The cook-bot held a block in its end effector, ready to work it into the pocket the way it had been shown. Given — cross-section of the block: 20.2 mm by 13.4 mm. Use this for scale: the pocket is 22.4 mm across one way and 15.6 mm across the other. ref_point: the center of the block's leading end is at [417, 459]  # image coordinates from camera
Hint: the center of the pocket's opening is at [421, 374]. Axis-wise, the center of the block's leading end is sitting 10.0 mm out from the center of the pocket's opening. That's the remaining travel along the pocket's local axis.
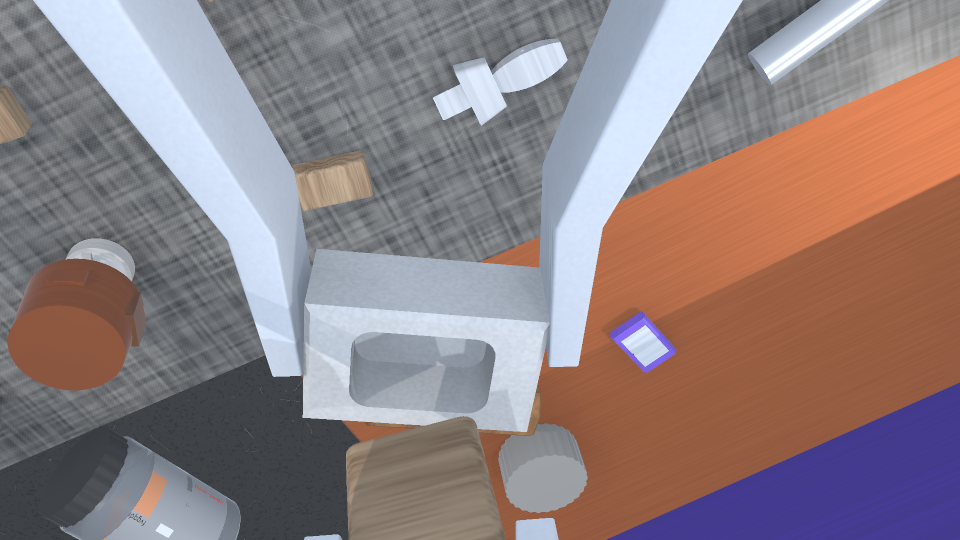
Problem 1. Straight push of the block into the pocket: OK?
Not yet. Tilt the block's rear end 7° left and 7° away from the camera, pivoting on its leading end. Twist it 18° clockwise, as seen from its rear end. Move the block 8.6 mm toward the camera. Then push it straight in.
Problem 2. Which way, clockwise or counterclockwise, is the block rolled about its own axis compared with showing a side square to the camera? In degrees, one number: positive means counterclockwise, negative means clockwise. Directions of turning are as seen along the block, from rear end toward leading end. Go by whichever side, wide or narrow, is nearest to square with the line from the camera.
7
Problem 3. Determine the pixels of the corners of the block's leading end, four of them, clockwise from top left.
[349, 446], [468, 415], [483, 472], [368, 502]
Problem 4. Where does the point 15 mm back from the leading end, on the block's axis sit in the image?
[428, 530]
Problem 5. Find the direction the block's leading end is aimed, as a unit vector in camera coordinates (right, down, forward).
[-0.16, -0.45, 0.88]
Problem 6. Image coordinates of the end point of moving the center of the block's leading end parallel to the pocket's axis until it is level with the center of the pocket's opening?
[419, 413]
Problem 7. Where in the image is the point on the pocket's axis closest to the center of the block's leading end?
[420, 419]
